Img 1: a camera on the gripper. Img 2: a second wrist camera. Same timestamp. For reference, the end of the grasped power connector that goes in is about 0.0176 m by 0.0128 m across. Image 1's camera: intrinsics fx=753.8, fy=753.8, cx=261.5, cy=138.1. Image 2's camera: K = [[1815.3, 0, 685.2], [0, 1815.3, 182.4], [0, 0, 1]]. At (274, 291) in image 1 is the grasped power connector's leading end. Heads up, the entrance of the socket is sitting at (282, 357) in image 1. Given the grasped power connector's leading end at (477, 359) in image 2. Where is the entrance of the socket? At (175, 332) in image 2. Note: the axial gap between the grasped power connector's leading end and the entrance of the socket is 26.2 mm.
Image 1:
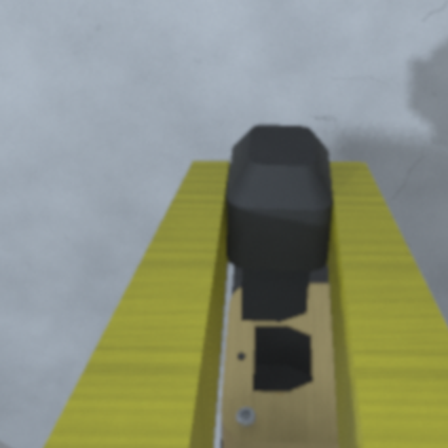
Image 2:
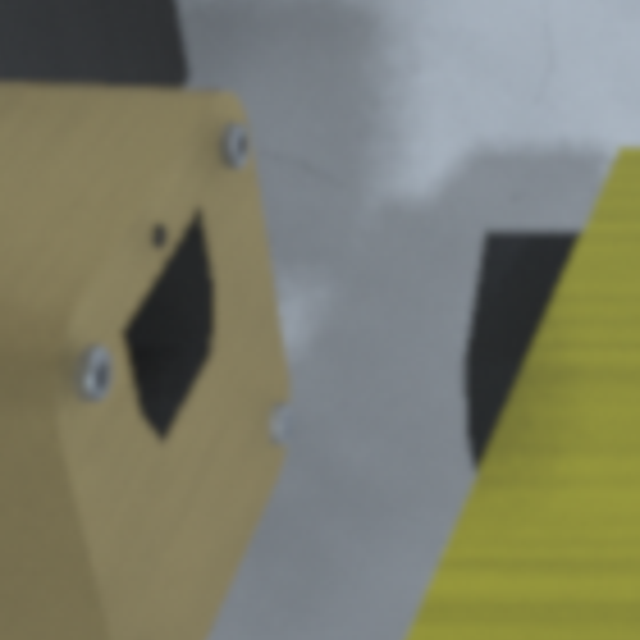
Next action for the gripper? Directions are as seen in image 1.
Swing the grasped power connector's tail end 6.2° nearer to the camera, pivoting on its leading end. Shift the grasped power connector 2 mm to the right and 4 mm further from the camera. Then guide it straight in.
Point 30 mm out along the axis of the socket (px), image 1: (284, 264)
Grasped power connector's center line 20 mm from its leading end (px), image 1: (278, 211)
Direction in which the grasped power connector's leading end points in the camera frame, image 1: [-0.03, 0.86, 0.50]
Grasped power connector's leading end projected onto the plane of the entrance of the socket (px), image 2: (154, 342)
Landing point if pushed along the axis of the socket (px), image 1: (273, 372)
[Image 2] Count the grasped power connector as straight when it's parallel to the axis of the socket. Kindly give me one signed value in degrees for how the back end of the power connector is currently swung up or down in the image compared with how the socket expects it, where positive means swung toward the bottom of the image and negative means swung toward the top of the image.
-2.2°
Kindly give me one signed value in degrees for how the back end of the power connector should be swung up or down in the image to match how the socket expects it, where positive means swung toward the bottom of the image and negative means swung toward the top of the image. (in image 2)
+2.2°
